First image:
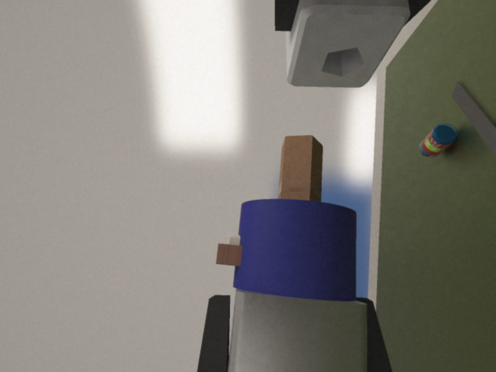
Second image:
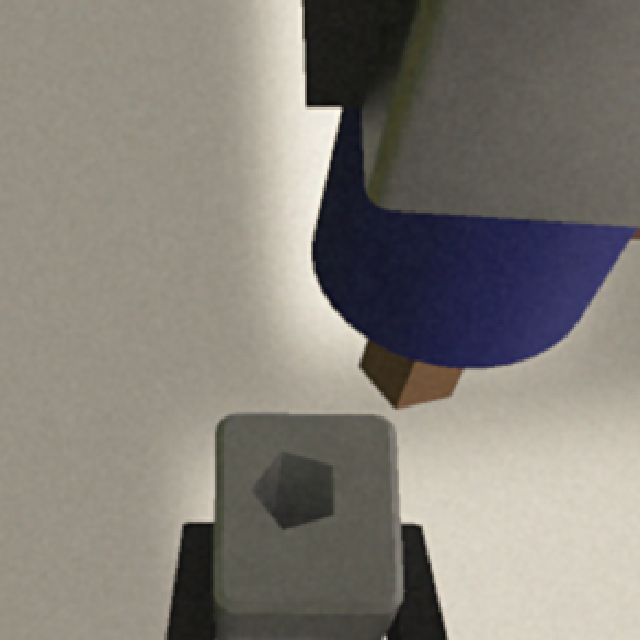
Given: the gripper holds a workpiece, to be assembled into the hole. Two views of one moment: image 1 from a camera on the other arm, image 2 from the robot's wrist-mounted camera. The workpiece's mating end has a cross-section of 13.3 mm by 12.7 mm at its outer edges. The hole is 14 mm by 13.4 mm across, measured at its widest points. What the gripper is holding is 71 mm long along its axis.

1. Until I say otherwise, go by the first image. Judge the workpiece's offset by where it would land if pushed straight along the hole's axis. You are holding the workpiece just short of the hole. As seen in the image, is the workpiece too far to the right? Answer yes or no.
No
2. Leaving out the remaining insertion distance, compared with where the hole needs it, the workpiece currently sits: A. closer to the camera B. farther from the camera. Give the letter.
B
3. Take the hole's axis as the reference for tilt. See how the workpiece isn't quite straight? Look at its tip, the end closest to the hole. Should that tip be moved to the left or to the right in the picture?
Left
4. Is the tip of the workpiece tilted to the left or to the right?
The tip is tilted to the right.
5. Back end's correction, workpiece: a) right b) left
a
